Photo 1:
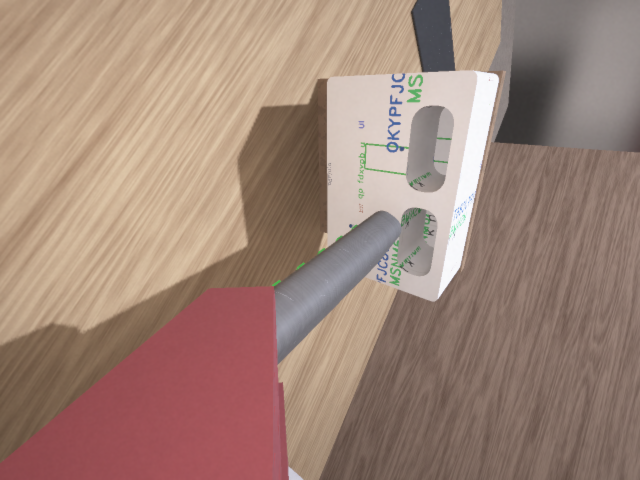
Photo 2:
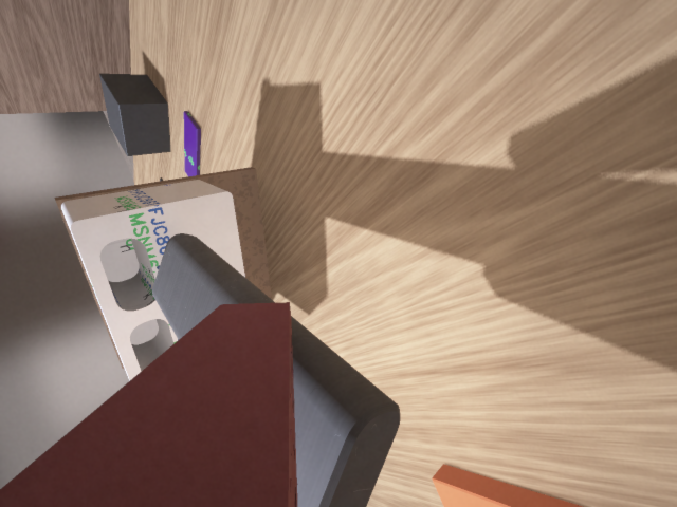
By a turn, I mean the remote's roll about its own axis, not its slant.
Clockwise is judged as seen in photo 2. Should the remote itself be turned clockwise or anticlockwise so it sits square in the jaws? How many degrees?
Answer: anticlockwise, 29°
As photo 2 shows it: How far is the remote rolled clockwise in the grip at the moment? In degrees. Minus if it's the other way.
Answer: 29
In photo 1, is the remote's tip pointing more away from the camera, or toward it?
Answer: away
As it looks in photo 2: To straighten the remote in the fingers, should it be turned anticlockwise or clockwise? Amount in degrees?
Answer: anticlockwise, 29°
